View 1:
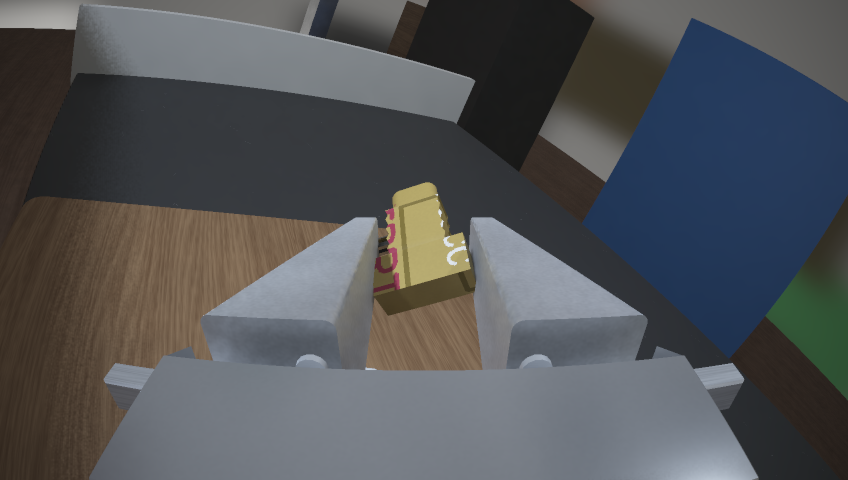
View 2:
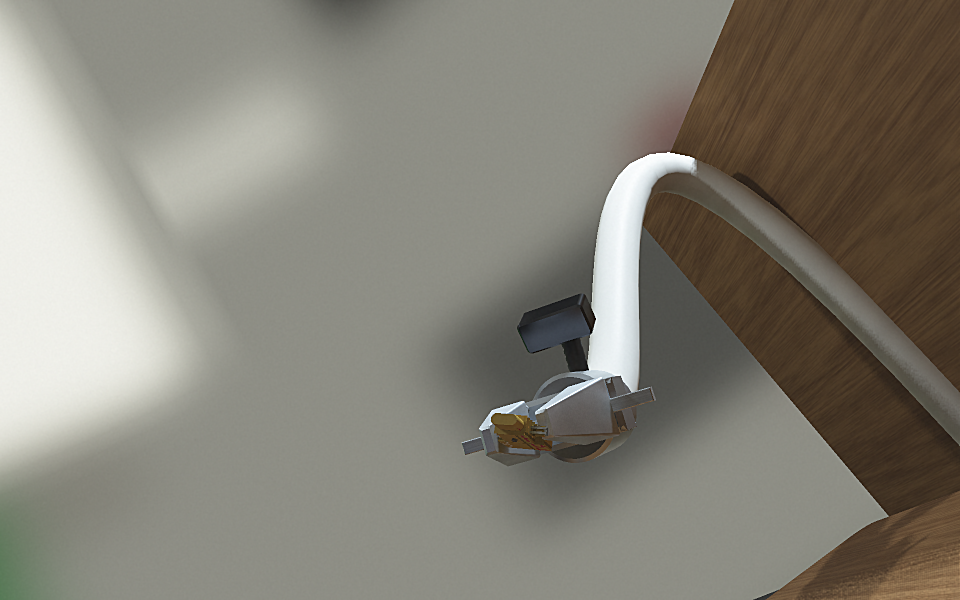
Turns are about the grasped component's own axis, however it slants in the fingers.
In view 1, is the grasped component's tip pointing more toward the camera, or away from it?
Away
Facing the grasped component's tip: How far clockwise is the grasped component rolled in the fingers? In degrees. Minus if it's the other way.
18
